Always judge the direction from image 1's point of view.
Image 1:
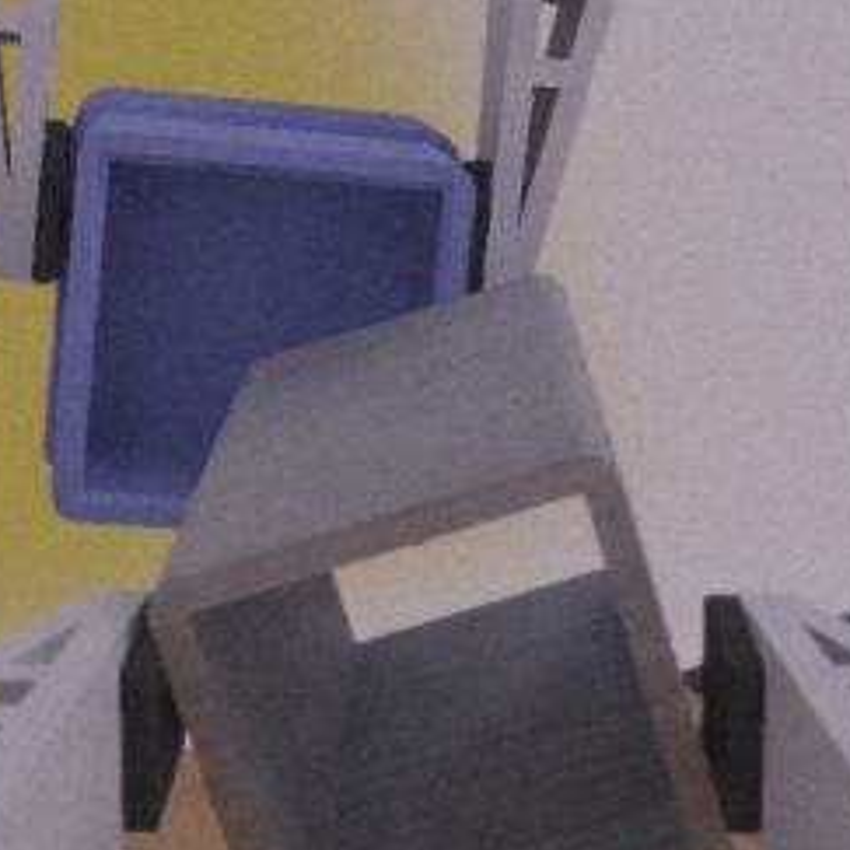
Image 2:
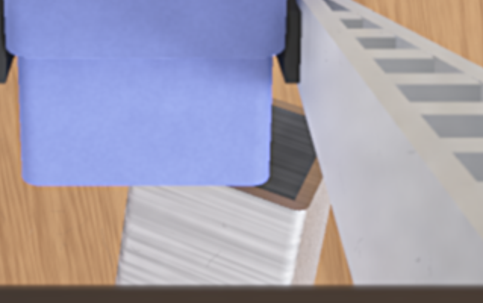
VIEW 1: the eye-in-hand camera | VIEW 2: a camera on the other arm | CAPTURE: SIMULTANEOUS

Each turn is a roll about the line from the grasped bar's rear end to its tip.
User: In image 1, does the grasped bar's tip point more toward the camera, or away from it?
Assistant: away
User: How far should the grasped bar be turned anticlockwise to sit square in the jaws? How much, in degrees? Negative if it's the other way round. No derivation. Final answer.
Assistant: -18
